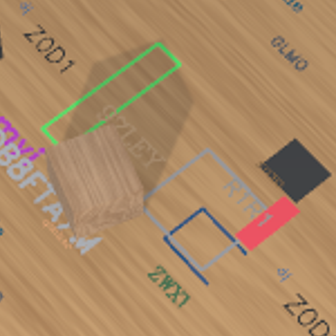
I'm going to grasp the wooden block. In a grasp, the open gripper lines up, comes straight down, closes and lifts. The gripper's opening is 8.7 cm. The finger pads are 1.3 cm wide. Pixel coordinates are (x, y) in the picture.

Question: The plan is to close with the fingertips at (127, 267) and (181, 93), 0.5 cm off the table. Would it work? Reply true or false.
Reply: false
